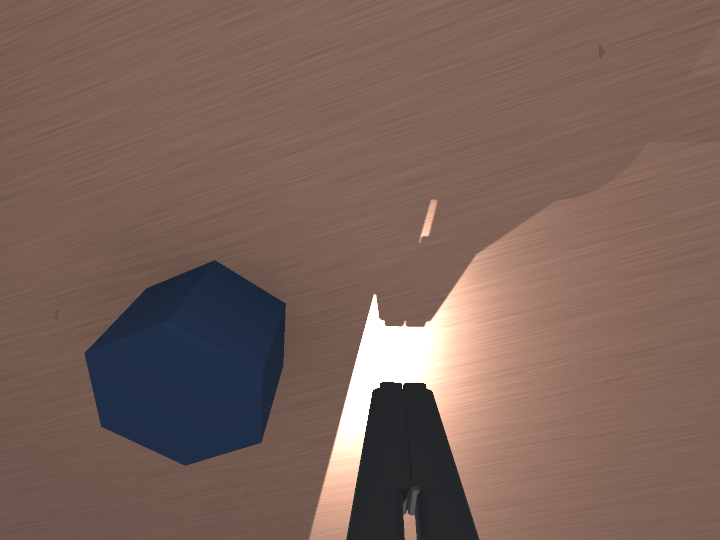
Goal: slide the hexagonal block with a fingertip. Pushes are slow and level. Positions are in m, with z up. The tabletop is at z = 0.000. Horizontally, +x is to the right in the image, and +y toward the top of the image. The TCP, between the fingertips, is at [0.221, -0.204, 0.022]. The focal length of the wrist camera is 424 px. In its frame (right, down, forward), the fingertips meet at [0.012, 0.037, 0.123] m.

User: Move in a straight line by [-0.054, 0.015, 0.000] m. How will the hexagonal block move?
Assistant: It slides, and turns counterclockwise by about 15° (seen from above).
